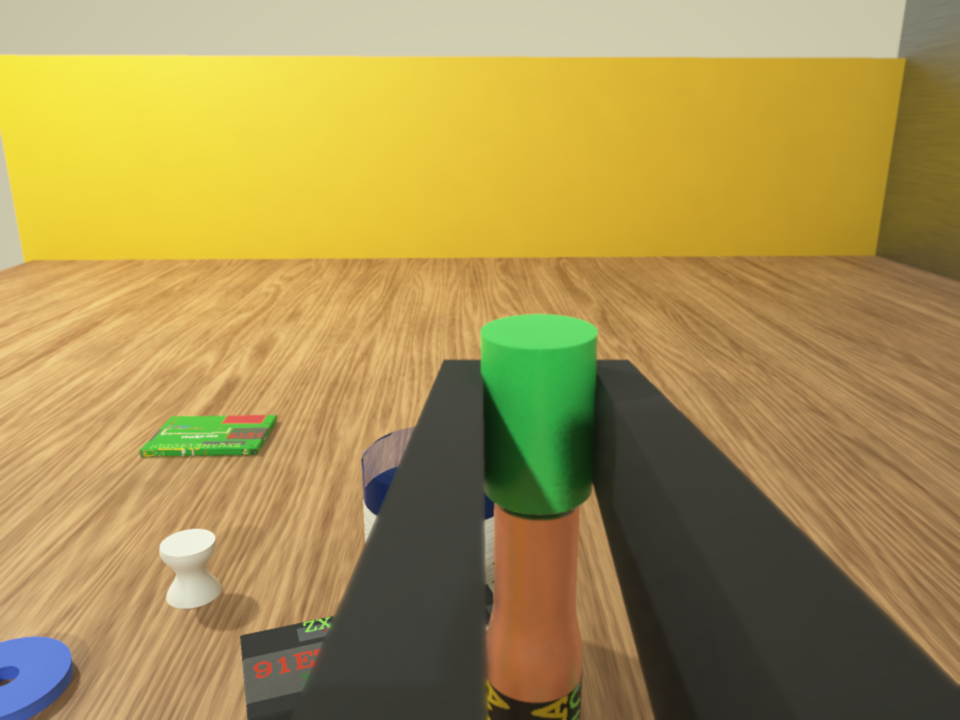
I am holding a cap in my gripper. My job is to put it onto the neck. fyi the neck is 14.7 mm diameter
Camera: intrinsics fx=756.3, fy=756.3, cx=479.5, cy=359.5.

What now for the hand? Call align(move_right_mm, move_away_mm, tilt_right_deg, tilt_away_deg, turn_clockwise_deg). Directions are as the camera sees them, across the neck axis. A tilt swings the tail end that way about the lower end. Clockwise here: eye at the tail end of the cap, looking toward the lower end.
align(-0.1, 1.1, 1, 2, 0)
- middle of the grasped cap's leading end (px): (537, 487)
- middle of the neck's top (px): (537, 497)
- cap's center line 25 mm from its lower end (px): (538, 347)
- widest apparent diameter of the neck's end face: 86 px
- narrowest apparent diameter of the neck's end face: 40 px
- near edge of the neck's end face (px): (536, 518)
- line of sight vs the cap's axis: 61°
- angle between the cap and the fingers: 88°
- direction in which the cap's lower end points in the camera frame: [0.02, 0.94, 0.34]
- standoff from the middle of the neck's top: 3 mm
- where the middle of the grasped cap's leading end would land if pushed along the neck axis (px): (537, 500)
